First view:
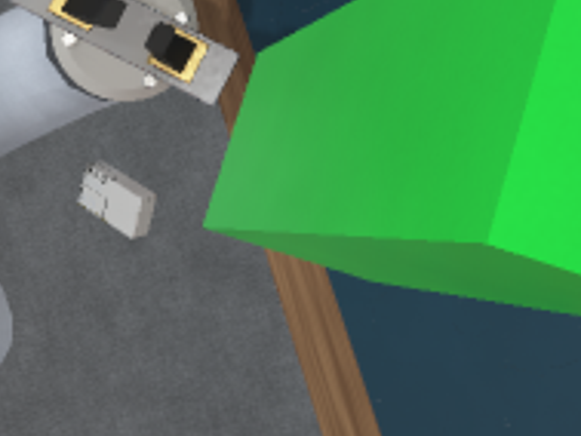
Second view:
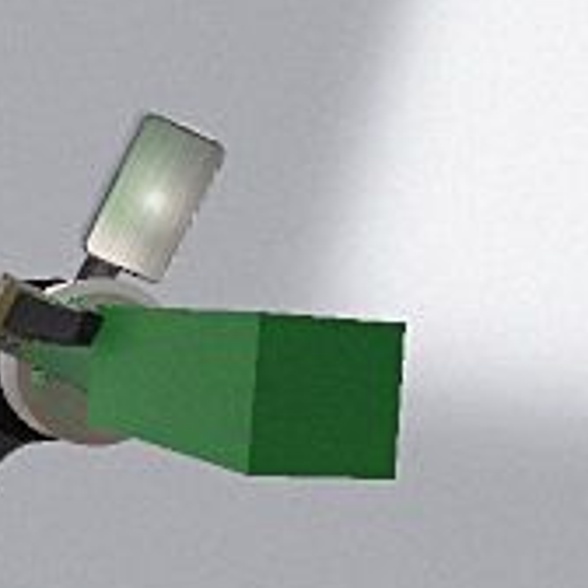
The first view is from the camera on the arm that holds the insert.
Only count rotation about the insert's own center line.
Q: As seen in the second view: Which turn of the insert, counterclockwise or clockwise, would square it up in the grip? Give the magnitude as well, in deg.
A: 22° clockwise

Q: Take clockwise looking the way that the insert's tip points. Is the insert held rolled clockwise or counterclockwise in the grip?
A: Clockwise

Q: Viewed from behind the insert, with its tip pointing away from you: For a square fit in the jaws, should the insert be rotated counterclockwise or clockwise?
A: Counterclockwise
